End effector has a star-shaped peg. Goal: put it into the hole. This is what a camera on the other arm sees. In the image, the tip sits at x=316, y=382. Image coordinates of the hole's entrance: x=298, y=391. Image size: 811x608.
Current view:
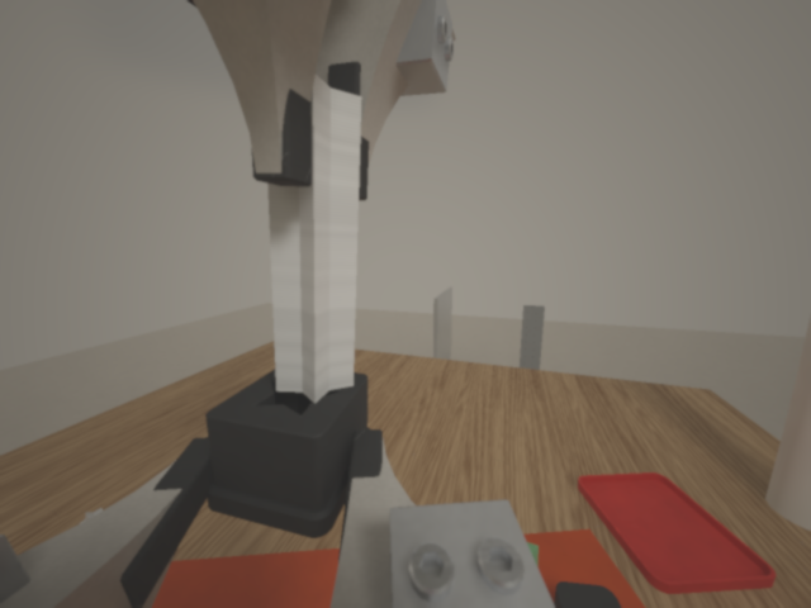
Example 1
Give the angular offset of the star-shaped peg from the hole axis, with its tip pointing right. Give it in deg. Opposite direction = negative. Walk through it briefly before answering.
Tip at x=316, y=382
50 mm back along its center line: x=315, y=182
If it were straight, that would be at x=310, y=183
The difference has a component of 4.4 px right
At about 4.61 px/mm, that's 4.4 / 4.61 = 1.0 mm
Its rear end leans asin(1.0 / 50) = 1° that way, so its tip points left
=> -1
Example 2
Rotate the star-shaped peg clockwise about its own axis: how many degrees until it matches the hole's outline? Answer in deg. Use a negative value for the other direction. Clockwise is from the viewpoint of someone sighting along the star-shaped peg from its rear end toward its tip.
-9
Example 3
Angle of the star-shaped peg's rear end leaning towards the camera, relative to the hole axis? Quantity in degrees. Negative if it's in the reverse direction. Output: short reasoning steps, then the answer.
Tip at x=316, y=382
50 mm back along its center line: x=315, y=182
If it were straight, that would be at x=310, y=183
The difference has a component of 1.6 px towards the camera
At about 0.76 px/mm, that's 1.6 / 0.76 = 2.1 mm
Its rear end leans asin(2.1 / 50) = 2° that way, so its tip points away from the camera
=> 2
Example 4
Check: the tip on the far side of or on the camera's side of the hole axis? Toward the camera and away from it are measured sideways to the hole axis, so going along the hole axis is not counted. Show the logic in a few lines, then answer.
Tip at x=316, y=382, hole at x=298, y=391
Gap along the axis ≈ 0.6 mm
Pushed straight in, it lands at x=316, y=384
Its miss has a component of 4.9 px away from the camera
Scale that way ≈ 1.82 px/mm
Offset = 4.9 / 1.82 = 2.7 mm
=> far side
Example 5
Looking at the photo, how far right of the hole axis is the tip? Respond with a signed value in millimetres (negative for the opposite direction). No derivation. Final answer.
4.6
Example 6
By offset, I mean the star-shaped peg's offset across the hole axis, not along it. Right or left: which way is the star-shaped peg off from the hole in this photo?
It's off to the right.
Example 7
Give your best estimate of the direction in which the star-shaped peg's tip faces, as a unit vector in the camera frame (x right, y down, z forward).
[-0.07, 0.97, 0.24]
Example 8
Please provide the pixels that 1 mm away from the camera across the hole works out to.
1.9
